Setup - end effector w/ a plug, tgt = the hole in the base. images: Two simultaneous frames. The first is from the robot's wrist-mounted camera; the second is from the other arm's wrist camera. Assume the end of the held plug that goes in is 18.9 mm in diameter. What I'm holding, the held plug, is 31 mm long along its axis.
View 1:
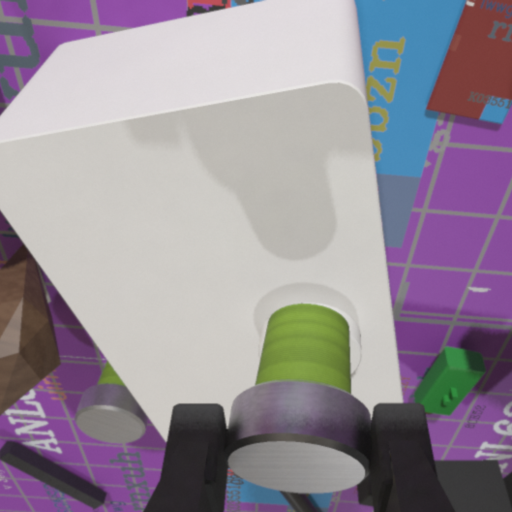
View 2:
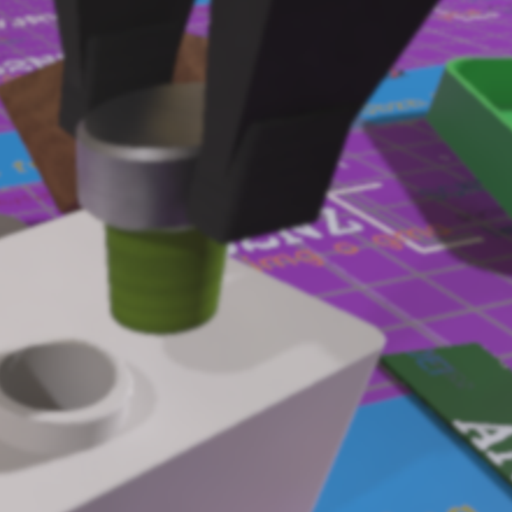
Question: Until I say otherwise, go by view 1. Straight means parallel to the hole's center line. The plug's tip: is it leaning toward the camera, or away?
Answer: toward

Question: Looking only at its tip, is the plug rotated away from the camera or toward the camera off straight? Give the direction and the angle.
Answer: Toward the camera, 7°

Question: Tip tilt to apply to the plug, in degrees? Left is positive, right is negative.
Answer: +3°

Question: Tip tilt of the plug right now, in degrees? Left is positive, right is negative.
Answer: -3°

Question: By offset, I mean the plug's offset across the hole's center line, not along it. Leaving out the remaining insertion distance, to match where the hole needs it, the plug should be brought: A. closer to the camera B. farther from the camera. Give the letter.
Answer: B

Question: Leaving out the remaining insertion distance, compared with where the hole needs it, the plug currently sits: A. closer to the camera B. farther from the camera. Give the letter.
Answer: A
